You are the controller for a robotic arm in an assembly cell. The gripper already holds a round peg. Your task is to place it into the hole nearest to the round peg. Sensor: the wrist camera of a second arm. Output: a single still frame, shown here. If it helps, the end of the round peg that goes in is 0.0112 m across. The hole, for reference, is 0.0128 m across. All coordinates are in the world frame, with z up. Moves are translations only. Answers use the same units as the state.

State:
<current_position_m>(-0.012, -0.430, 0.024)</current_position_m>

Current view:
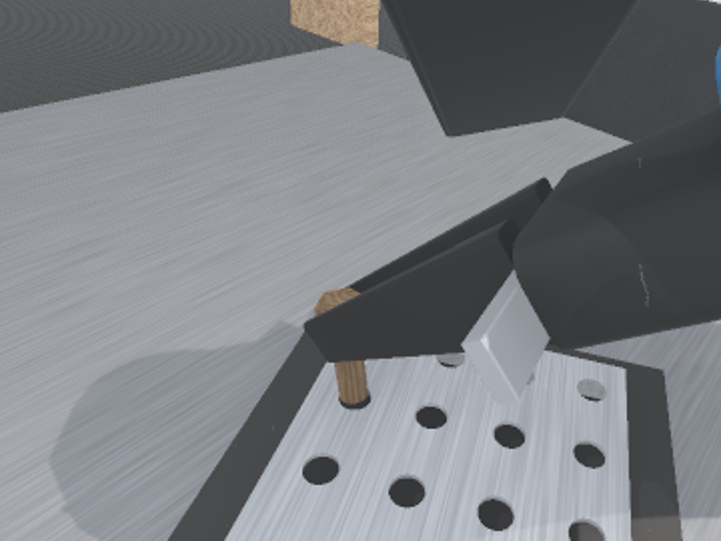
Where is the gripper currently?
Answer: (-0.012, -0.430, 0.024)
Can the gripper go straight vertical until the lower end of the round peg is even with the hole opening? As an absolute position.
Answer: (-0.012, -0.430, 0.023)
